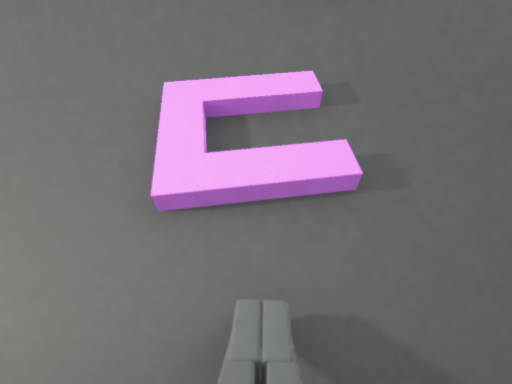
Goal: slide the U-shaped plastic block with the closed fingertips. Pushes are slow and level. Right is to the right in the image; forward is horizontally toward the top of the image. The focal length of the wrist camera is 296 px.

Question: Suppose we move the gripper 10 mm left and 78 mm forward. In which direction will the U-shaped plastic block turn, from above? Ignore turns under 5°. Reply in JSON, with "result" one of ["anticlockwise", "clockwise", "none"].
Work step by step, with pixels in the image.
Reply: The push goes from (261, 312) to (241, 162).
In the image, it goes mostly up.
The center of mass is at (236, 130).
The push's line passes through the center of mass.
Pushing up, through the center of mass, slides it with almost no turn.
Answer: {"result": "none"}
